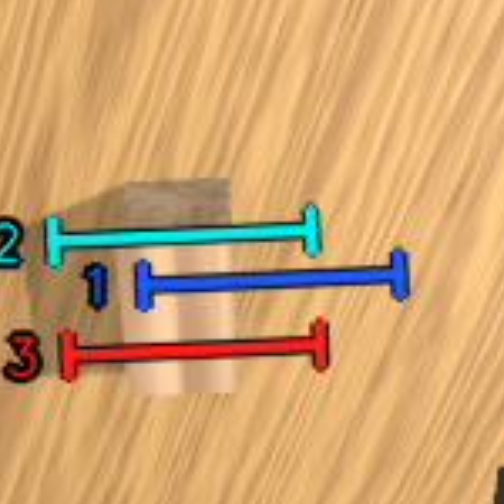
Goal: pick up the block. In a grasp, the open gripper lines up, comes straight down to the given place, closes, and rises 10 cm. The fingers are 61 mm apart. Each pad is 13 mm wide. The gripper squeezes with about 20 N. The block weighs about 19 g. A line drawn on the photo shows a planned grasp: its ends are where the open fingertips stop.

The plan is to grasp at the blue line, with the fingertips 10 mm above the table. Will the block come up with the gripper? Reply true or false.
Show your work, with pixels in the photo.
Open fingertips: (143, 285) and (399, 274)
Way in: a finger hits the block at (131, 354).
Answer: false
